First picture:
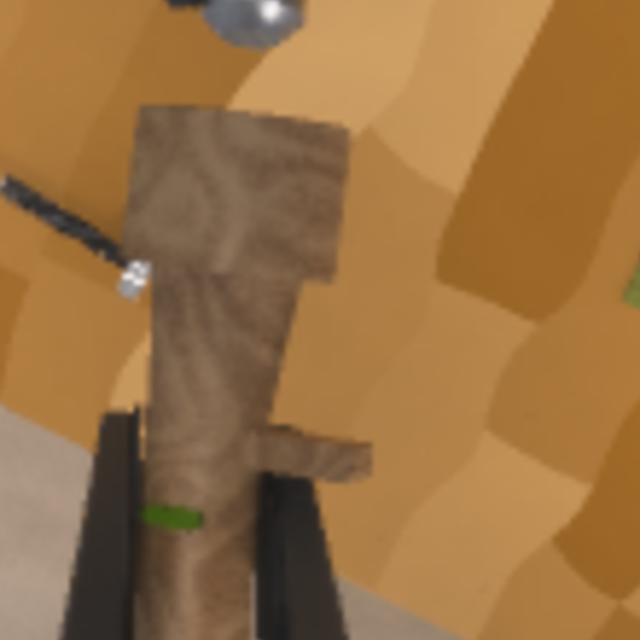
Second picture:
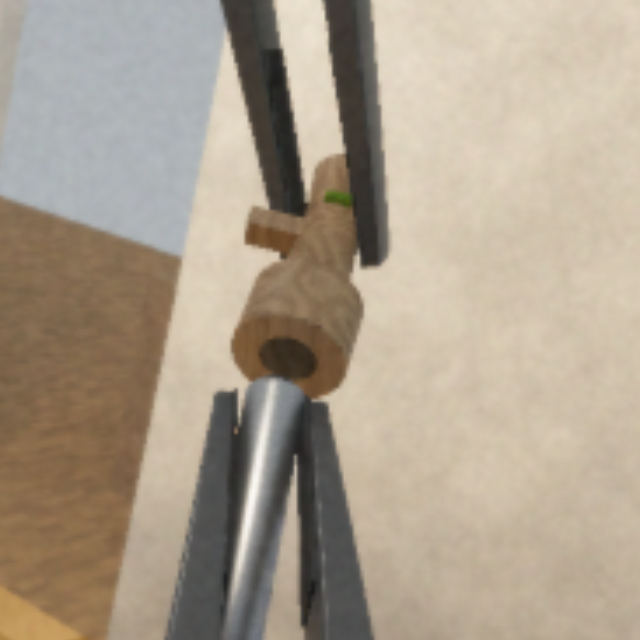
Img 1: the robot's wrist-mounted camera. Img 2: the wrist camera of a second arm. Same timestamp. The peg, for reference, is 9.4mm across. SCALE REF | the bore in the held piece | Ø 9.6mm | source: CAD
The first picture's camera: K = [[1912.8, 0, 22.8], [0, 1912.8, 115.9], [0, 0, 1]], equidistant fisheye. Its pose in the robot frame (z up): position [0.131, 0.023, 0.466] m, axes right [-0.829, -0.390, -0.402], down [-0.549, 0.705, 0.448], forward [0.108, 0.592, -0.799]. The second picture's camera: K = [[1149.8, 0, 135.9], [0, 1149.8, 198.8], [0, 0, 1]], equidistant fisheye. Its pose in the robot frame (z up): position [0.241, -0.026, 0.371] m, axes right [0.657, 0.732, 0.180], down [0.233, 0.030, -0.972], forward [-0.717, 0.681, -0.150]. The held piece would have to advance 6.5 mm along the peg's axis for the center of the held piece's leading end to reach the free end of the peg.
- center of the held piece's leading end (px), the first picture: (245, 117)
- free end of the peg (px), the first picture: (252, 38)
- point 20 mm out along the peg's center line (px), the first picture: (236, 259)
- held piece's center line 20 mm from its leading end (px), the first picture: (218, 340)
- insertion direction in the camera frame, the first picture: [0.10, -0.96, 0.27]
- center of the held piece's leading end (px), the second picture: (288, 359)
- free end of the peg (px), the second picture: (277, 384)
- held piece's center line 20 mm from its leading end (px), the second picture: (315, 278)
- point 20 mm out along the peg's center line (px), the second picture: (295, 280)
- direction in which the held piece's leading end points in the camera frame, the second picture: [-0.33, 0.59, -0.74]
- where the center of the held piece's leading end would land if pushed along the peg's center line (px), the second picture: (282, 393)
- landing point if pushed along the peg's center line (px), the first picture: (250, 48)
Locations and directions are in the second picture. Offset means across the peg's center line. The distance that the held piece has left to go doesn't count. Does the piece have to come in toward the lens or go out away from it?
in
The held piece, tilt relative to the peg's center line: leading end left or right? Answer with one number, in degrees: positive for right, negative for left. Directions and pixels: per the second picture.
-7
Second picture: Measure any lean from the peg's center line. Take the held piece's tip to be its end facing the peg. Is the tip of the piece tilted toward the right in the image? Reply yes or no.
no
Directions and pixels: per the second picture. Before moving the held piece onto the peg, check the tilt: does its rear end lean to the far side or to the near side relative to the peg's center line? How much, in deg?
12° to the far side
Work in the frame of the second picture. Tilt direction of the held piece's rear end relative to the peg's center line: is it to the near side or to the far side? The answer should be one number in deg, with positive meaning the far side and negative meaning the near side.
+12
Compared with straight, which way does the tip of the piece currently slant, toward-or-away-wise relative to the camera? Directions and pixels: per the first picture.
Toward the camera
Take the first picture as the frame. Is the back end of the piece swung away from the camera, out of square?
Yes
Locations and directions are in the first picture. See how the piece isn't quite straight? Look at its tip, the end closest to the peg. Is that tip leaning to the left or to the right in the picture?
Right
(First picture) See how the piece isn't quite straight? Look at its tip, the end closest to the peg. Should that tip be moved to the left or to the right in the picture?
Left
